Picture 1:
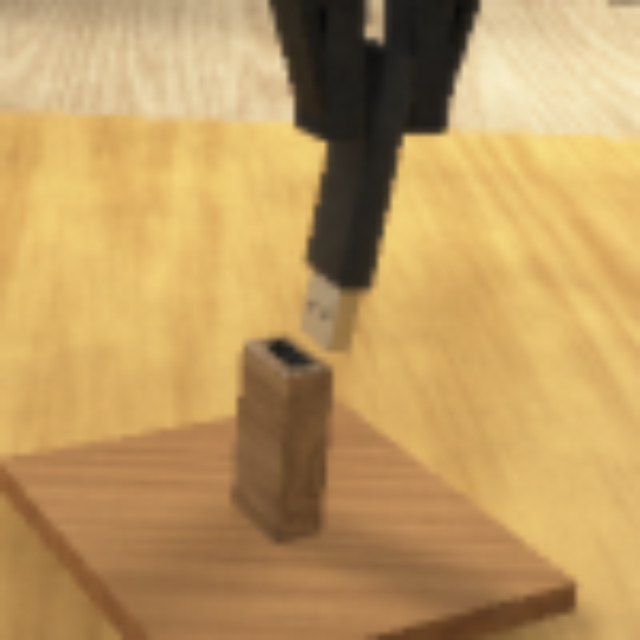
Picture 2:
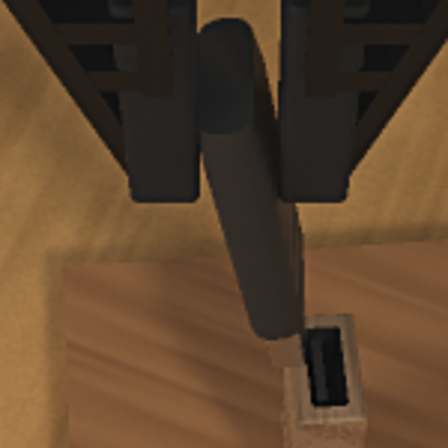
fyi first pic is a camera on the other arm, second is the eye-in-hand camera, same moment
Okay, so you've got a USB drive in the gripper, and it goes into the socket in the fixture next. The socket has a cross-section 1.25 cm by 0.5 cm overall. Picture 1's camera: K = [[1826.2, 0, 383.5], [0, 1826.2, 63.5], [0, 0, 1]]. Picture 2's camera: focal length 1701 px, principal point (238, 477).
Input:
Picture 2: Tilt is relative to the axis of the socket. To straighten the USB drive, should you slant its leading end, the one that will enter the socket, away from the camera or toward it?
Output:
toward
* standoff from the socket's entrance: 3.3 mm
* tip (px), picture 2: (289, 329)
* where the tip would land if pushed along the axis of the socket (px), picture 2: (289, 342)
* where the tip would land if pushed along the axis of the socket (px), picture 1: (322, 359)
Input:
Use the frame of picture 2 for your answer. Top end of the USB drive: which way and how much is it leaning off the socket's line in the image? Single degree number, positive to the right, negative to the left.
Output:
-8°
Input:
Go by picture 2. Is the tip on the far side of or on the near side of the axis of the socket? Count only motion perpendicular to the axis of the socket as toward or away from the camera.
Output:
far side
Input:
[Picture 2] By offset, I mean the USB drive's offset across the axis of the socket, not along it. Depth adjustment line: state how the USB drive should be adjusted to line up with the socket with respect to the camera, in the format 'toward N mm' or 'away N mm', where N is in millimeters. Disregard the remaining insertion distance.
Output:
toward 3.6 mm
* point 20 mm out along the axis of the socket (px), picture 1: (296, 247)
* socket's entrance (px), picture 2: (325, 366)
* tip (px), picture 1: (323, 341)
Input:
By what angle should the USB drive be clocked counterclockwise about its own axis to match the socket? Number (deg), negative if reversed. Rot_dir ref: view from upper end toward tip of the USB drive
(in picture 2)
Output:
5
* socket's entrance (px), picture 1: (287, 353)
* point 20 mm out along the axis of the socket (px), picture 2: (331, 284)
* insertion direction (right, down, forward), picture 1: [-0.08, 0.97, 0.23]
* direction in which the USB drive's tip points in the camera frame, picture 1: [-0.20, 0.97, 0.14]
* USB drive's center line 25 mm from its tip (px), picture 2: (263, 225)
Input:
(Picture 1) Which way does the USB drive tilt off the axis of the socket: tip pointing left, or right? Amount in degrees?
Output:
7 degrees left
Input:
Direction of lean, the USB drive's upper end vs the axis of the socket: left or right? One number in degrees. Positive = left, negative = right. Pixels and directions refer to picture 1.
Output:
-7
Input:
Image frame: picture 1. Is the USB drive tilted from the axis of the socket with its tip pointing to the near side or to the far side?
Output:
near side
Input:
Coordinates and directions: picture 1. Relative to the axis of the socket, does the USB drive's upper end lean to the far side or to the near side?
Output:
far side
